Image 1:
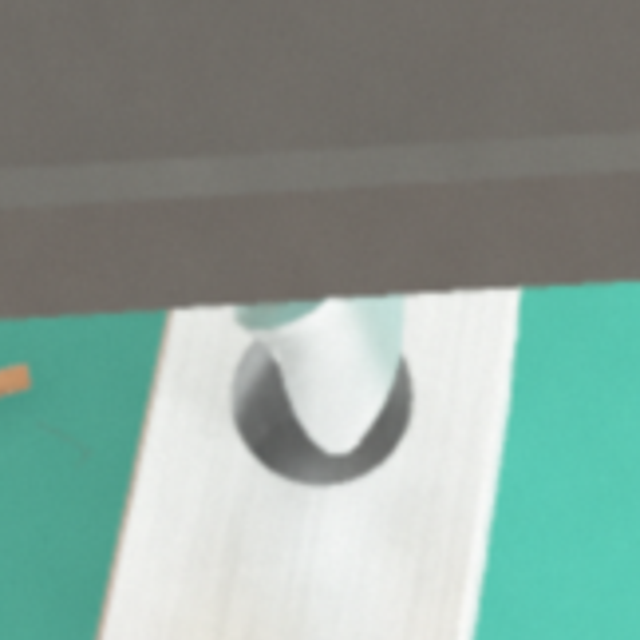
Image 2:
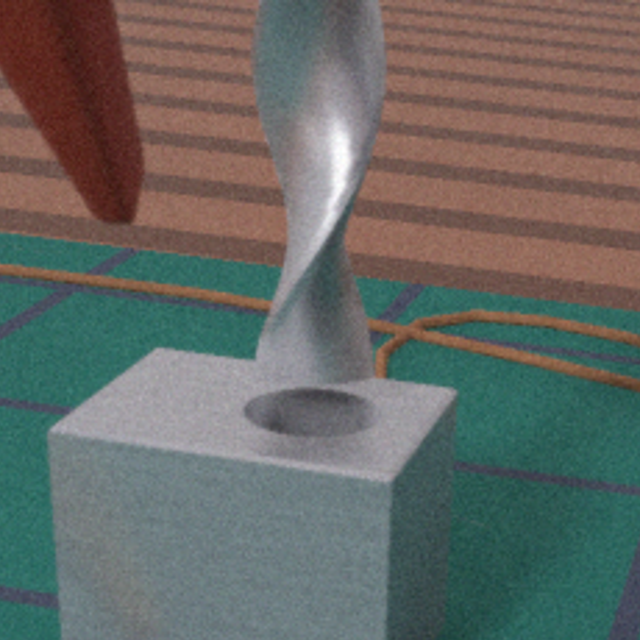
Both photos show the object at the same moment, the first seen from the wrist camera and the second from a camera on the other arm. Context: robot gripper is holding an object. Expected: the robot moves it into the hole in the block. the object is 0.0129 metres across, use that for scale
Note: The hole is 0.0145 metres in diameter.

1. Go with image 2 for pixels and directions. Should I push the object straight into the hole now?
Yes. It's lined up and straight, so push it straight in.
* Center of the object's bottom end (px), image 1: (321, 376)
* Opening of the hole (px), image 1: (322, 396)
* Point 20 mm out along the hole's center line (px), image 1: (317, 299)
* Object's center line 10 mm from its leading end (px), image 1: (319, 328)
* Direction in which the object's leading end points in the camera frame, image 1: [0.00, 0.54, 0.84]
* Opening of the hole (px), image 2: (312, 412)
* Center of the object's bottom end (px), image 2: (314, 375)
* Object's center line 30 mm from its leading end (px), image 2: (318, 74)
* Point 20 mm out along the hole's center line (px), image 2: (315, 221)
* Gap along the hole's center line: 4.0 mm
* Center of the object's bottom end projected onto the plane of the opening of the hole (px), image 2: (313, 412)
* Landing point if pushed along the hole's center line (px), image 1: (322, 394)
